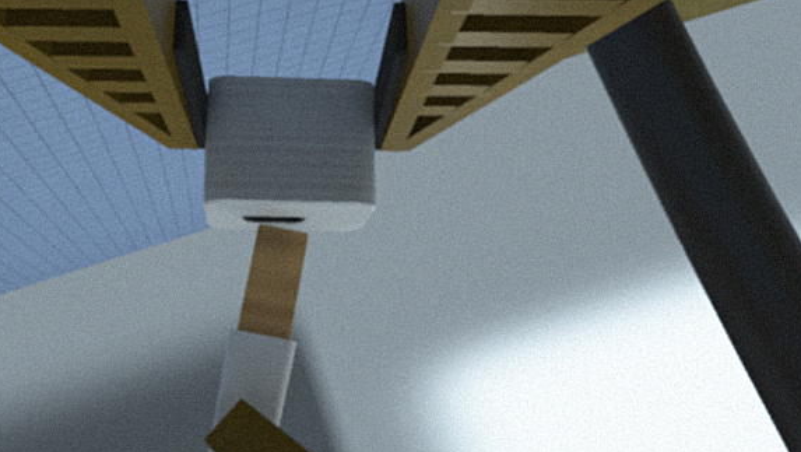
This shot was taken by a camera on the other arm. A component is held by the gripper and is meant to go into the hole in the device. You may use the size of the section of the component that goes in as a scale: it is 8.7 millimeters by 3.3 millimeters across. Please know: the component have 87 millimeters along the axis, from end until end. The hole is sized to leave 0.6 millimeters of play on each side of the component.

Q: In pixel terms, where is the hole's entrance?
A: x=273, y=219
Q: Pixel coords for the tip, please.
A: x=283, y=230
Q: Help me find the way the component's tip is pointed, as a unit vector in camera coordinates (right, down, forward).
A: [0.18, -0.91, 0.39]
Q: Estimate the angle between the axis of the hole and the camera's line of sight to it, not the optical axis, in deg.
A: 79
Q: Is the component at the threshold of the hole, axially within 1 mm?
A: Yes
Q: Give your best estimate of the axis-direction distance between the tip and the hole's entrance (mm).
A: 1.0
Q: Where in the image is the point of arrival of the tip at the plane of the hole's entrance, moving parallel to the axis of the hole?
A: x=283, y=225
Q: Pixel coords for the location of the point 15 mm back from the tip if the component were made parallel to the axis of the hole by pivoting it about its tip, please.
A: x=281, y=320
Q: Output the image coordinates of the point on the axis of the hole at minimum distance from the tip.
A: x=273, y=225
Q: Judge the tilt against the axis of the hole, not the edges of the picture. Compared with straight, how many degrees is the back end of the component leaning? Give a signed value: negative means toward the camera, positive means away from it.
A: -6°
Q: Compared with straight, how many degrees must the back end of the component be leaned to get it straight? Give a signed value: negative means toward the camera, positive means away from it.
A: +6°
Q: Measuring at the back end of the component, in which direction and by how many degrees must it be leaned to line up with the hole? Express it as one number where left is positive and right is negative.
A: -10°
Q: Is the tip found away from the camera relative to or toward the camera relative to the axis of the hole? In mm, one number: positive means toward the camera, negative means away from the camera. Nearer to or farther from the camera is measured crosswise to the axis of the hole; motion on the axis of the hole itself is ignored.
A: -4.9
